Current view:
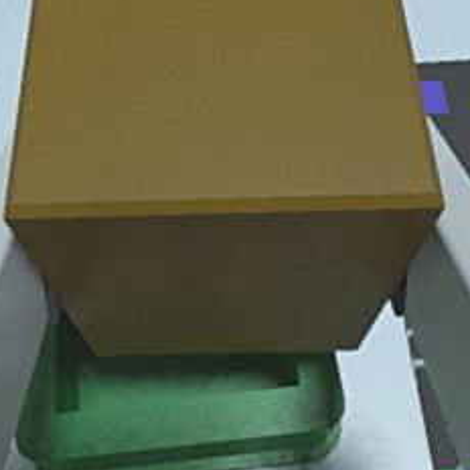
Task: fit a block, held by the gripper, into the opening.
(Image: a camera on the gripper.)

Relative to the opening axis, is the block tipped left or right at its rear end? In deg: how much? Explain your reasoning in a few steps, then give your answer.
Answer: Lower end at (221, 232)
30 mm back along its center line: (218, 133)
If it were straight, that would be at (218, 133)
The difference has a component of 0.0 px right
At about 8.81 px/mm, that's 0.0 / 8.81 = 0.0 mm
Its rear end leans asin(0.0 / 30) = 0° that way
Final answer: 0°
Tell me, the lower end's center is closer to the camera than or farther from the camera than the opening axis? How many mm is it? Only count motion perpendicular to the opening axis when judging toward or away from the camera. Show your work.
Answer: Lower end at (221, 232), opening at (167, 280)
Gap along the axis ≈ 13.8 mm
Pushed straight in, it lands at (222, 263)
Its miss has a component of 9.1 px farther from the camera
Scale that way ≈ 5.95 px/mm
Offset = 9.1 / 5.95 = 1.5 mm
Final answer: farther, 1.5 mm
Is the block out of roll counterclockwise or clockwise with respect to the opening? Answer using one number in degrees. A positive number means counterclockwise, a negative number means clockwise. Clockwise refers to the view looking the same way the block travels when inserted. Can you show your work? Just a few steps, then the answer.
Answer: Across its lower end, its midline runs from (109, 234) to (334, 229)
Matched to the opening, that would run from (109, 244) to (333, 219)
So it's rolled about 5° clockwise
Final answer: -5
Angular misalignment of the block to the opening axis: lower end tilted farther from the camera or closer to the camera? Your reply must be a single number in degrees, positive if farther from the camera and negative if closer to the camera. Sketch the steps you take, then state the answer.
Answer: Lower end at (221, 232)
30 mm back along its center line: (218, 133)
If it were straight, that would be at (218, 133)
The difference has a component of 0.0 px closer to the camera
At about 7.73 px/mm, that's 0.0 / 7.73 = 0.0 mm
Its rear end leans asin(0.0 / 30) = 0° that way
Final answer: 0
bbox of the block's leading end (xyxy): [104, 130, 349, 349]
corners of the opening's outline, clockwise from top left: (54, 190), (262, 166), (300, 386), (56, 413)
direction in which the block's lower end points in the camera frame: [0.06, 0.53, 0.85]
